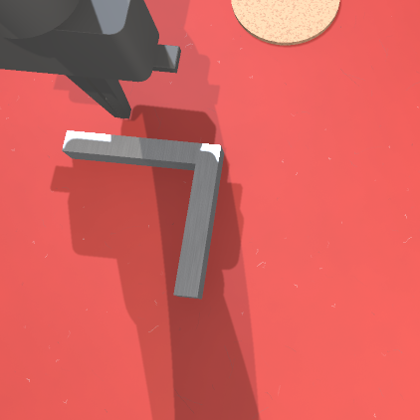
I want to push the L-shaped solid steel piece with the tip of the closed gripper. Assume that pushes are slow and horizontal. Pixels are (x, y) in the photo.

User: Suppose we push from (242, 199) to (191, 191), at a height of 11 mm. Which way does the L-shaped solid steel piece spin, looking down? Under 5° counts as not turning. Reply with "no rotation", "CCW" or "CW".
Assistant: no rotation

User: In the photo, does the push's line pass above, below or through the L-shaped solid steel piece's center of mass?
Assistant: Through it

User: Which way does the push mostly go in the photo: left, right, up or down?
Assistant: left
